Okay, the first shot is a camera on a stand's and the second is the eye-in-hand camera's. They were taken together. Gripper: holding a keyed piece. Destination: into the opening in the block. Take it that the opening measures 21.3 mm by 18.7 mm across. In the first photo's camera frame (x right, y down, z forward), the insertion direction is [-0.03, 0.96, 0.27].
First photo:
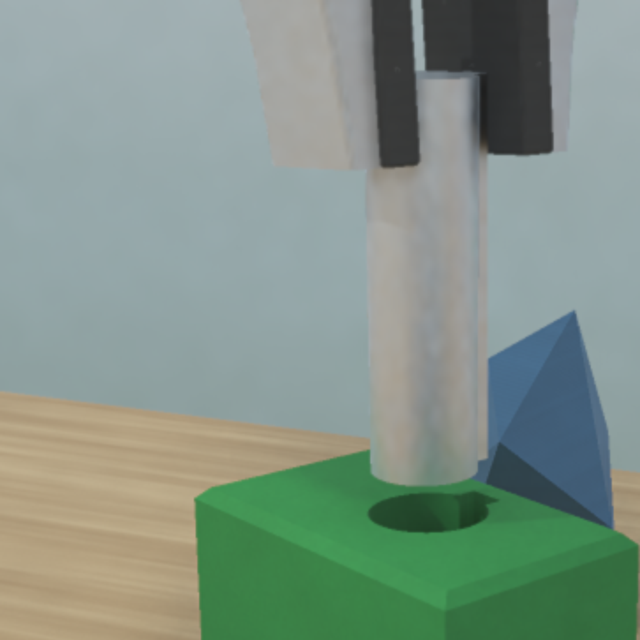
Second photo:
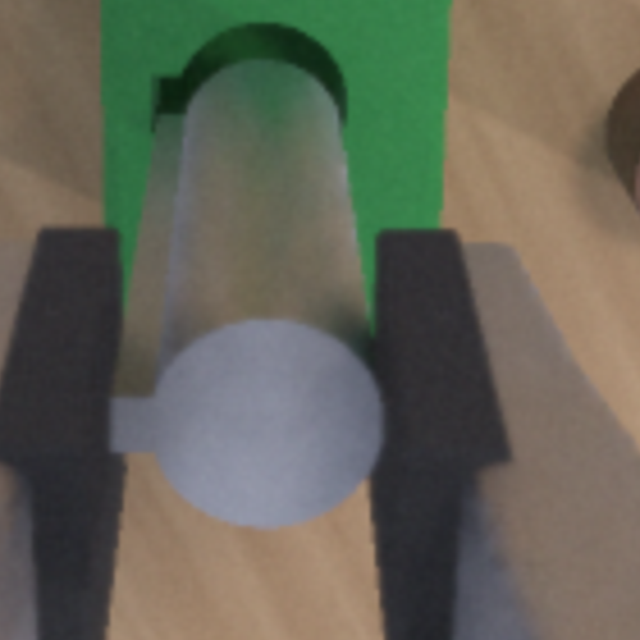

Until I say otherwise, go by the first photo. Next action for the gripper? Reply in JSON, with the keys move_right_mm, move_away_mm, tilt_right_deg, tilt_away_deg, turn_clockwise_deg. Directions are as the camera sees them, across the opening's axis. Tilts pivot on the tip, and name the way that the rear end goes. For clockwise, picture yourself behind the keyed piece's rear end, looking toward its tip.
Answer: {"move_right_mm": 0.6, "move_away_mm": -0.7, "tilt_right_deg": 0, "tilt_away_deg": 0, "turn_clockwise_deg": 0}
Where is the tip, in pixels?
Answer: (424, 469)
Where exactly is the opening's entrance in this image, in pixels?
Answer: (428, 512)
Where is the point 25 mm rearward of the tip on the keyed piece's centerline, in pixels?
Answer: (423, 310)
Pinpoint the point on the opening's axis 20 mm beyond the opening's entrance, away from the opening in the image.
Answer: (427, 387)
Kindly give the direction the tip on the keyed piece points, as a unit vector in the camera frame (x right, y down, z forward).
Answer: [-0.03, 0.96, 0.27]
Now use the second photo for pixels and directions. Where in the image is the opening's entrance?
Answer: (262, 104)
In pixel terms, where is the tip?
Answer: (262, 134)
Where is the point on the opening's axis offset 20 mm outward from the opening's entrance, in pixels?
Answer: (263, 172)
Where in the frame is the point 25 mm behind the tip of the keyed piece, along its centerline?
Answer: (263, 229)
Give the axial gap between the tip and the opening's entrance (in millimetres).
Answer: 6.7
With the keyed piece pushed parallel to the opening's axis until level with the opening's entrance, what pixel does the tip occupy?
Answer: (261, 113)
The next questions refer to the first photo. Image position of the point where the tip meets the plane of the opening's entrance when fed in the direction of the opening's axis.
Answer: (425, 510)
